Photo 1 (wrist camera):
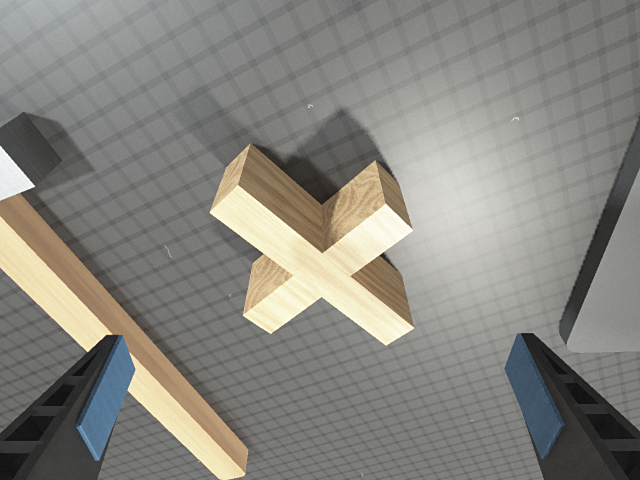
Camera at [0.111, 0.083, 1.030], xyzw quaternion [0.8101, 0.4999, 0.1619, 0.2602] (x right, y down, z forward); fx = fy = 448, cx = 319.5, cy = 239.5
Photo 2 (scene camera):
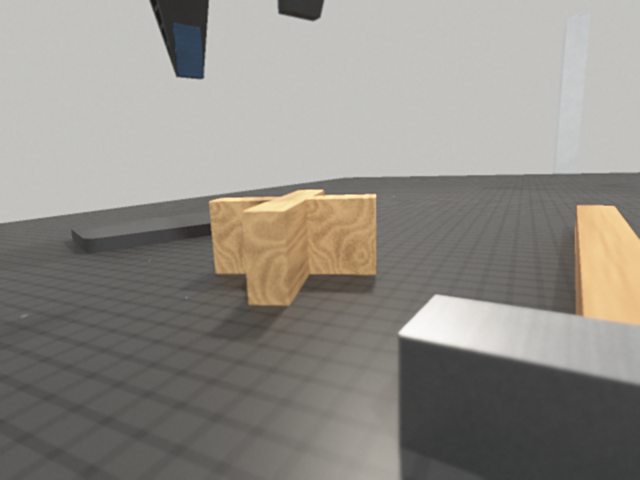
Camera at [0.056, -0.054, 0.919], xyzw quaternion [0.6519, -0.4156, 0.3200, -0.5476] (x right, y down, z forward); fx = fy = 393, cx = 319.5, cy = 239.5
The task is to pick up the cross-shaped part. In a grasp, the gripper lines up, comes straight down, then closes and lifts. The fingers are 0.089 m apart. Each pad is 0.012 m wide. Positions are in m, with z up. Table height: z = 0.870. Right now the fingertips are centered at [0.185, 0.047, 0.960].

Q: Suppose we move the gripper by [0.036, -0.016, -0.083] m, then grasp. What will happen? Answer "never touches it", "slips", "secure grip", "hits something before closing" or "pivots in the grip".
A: secure grip

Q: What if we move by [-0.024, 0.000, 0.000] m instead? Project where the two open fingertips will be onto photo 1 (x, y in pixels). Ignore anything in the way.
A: [52, 283] and [483, 282]

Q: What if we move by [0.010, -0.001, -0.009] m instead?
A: [164, 347] and [503, 346]
